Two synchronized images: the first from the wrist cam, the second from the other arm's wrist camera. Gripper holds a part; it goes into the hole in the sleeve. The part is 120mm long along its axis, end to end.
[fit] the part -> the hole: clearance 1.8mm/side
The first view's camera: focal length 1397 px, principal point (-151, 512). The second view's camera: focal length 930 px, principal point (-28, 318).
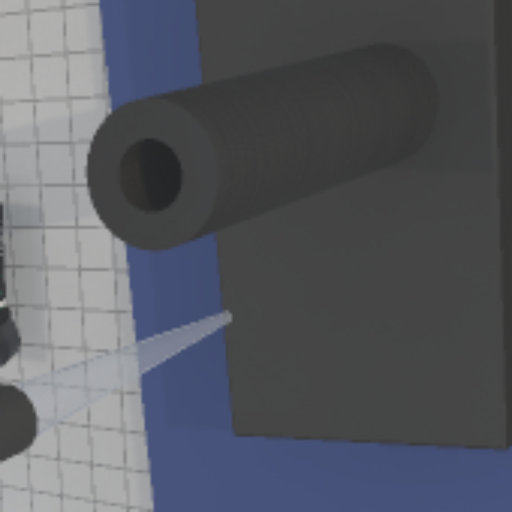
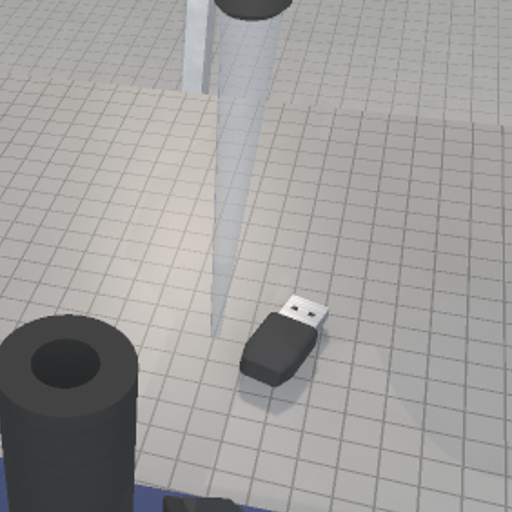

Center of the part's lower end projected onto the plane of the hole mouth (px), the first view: (228, 316)
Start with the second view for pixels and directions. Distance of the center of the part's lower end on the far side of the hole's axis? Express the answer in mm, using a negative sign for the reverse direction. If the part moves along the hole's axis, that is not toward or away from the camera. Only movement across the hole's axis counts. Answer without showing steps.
7.3
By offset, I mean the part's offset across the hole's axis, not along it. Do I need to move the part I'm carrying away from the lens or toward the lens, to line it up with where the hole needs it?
I need to move it toward the lens.
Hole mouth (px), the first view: (149, 175)
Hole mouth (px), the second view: (65, 363)
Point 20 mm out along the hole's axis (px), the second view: (61, 261)
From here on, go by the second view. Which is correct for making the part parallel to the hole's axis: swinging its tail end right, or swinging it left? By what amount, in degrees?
0°
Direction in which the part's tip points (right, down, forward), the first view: [0.67, -0.32, 0.67]
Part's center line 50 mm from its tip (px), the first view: (26, 410)
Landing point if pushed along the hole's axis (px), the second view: (215, 336)
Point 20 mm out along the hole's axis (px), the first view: (72, 199)
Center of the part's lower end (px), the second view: (215, 335)
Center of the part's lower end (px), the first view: (228, 316)
